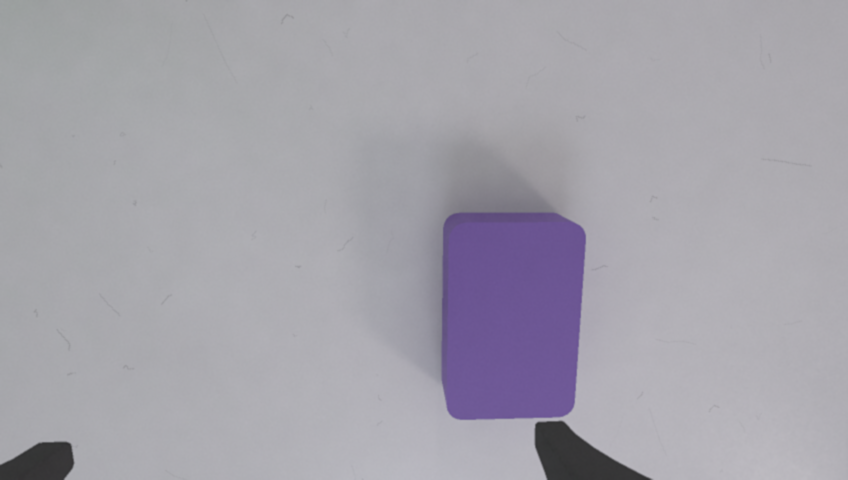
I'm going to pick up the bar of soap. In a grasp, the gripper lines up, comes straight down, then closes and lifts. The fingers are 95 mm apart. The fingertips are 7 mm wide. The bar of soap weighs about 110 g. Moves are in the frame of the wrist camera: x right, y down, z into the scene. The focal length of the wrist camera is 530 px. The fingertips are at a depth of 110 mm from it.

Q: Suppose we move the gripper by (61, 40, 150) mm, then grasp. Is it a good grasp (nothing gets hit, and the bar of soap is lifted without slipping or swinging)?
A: No

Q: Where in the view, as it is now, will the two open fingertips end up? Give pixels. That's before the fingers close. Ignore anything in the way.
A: (403, 411) and (594, 403)

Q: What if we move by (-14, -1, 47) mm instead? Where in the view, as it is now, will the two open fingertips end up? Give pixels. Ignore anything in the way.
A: (130, 384) and (454, 372)

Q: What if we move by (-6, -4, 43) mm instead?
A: (153, 377) and (484, 365)

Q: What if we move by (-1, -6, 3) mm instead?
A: (76, 417) and (525, 399)

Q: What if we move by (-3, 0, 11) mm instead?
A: (93, 433) and (511, 416)
